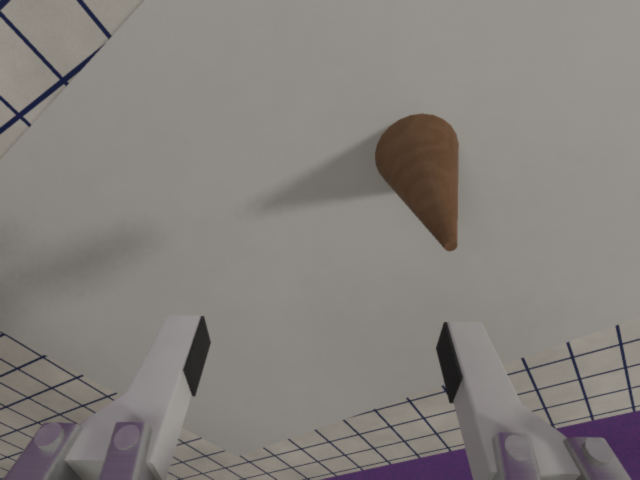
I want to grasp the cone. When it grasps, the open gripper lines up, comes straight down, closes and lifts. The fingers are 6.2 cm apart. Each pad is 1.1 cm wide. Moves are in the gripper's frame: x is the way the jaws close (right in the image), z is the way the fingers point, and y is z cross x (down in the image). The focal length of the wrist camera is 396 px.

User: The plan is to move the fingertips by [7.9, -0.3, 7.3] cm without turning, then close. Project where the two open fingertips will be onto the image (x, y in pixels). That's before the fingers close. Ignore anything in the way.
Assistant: [444, 187] and [598, 190]

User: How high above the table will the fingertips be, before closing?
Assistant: 4.1 cm

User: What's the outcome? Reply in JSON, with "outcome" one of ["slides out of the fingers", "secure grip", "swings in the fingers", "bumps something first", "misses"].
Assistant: {"outcome": "bumps something first"}

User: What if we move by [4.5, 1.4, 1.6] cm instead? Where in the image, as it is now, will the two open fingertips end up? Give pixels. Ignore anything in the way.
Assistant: [366, 321] and [561, 325]

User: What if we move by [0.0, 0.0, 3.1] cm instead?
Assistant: [232, 254] and [420, 258]
